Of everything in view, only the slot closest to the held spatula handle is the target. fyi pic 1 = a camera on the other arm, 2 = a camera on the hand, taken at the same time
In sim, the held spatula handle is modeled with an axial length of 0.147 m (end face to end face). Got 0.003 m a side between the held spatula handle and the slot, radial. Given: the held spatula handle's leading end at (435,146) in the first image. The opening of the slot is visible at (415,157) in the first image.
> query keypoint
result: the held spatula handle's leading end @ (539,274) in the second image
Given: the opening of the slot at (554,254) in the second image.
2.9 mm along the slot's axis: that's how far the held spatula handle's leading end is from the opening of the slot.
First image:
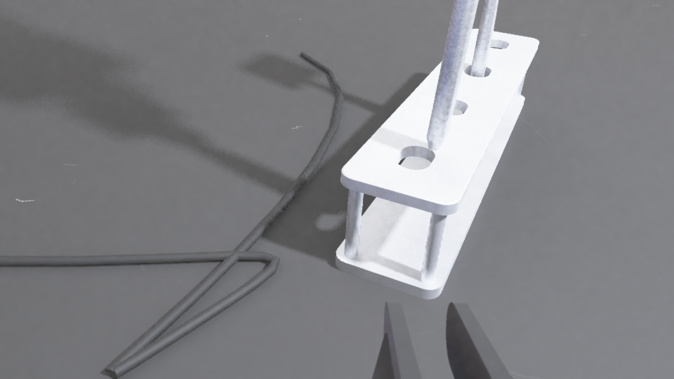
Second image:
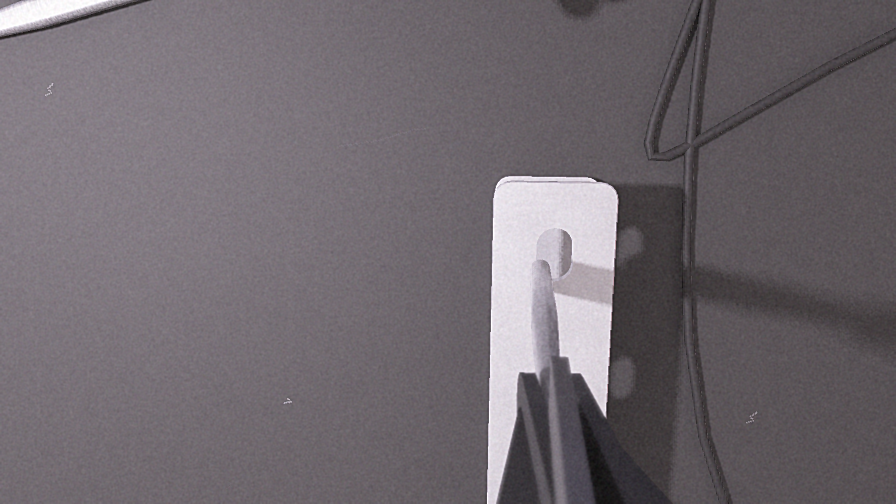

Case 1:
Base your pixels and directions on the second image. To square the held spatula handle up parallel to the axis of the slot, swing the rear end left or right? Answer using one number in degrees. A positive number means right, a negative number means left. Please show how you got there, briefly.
Leading end at (539,274)
50 mm back along its center line: (544,325)
If it were straight, that would be at (551,316)
The difference has a component of 7.2 px left
At about 4.17 px/mm, that's 7.2 / 4.17 = 1.7 mm
Its rear end leans asin(1.7 / 50) = 2° that way, so its leading end points right
=> 2
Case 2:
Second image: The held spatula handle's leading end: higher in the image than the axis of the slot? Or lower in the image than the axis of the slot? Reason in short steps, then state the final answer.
Leading end at (539,274), slot at (554,254)
Gap along the axis ≈ 2.9 mm
Pushed straight in, it lands at (539,272)
Its miss has a component of 17.7 px down in the image
Scale that way ≈ 3.01 px/mm
Offset = 17.7 / 3.01 = 5.9 mm
=> Lower
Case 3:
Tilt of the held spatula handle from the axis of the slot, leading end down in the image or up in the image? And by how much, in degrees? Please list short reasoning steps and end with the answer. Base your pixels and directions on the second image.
Leading end at (539,274)
50 mm back along its center line: (544,325)
If it were straight, that would be at (551,316)
The difference has a component of 9.4 px down in the image
At about 3.99 px/mm, that's 9.4 / 3.99 = 2.4 mm
Its rear end leans asin(2.4 / 50) = 3° that way, so its leading end points up in the image
=> 3° up
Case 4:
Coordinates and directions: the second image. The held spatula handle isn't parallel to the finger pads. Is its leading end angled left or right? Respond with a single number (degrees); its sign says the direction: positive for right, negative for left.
6
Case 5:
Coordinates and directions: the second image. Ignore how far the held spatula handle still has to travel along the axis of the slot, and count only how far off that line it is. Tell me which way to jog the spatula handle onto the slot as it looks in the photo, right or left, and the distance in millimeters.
Right, 4.9 millimeters
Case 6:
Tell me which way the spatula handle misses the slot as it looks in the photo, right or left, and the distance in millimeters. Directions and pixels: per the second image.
Left, 4.9 millimeters
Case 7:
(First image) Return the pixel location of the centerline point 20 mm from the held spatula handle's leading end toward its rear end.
(446,91)
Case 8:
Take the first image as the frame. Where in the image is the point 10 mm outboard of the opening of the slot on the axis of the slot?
(419,131)
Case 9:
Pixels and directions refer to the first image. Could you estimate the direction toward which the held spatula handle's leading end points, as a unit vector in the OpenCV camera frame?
[-0.10, 0.85, 0.51]
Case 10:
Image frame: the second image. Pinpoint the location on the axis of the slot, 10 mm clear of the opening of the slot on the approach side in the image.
(557,260)
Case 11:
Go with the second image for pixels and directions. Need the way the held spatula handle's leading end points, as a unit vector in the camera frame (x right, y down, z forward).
[0.12, -0.21, 0.97]
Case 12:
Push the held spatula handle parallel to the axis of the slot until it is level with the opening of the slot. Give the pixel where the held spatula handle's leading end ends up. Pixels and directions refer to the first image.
(433,153)
